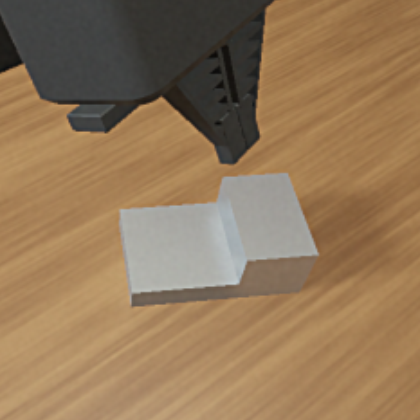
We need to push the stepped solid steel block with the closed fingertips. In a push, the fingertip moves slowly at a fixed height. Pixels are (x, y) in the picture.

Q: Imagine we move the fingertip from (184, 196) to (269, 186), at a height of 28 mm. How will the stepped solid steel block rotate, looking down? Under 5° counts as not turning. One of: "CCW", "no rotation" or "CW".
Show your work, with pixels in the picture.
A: In the picture, it goes mostly right.
The center of mass is at (228, 241). Projected to the push's height, it's at (232, 227).
The push's line passes above the center of mass.
Pushing right, above the center of mass, turns it clockwise.
Answer: CW
